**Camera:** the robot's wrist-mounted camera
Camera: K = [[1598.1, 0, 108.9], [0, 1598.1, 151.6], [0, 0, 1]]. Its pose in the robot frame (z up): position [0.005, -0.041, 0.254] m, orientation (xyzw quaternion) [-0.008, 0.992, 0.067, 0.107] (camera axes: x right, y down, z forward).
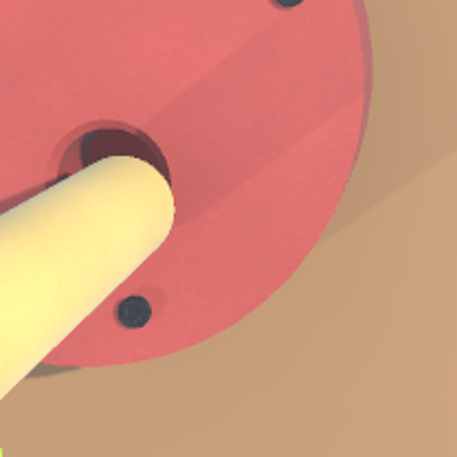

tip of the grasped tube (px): [121, 208]
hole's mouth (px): [107, 183]
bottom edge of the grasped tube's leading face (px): [121, 260]
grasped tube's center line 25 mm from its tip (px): [84, 236]
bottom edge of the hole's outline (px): [107, 237]
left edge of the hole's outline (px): [54, 181]
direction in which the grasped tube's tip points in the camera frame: [0.21, -0.11, 0.97]
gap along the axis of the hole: 3.3 mm
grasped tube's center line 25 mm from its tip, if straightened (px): [83, 239]
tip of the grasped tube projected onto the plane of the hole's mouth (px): [126, 204]

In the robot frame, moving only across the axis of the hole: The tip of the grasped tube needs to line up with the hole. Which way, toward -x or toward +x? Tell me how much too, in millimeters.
2.9 mm +x

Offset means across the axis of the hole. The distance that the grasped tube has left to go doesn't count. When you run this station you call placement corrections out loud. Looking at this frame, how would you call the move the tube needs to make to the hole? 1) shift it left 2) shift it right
1

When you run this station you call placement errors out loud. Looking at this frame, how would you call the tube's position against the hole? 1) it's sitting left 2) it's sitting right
2

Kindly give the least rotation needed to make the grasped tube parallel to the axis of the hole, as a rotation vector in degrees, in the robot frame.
[-1, 0, 0]

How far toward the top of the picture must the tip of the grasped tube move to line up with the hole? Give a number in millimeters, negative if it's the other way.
3.1

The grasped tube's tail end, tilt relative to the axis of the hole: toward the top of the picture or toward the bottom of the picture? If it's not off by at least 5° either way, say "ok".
ok

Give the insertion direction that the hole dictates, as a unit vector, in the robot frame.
[0.00, 0.00, -1.00]

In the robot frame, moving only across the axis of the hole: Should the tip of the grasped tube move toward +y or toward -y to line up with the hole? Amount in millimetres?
3.1 mm -y

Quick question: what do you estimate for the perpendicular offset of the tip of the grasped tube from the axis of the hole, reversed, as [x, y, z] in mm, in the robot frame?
[2.9, -3.1, 0.0]
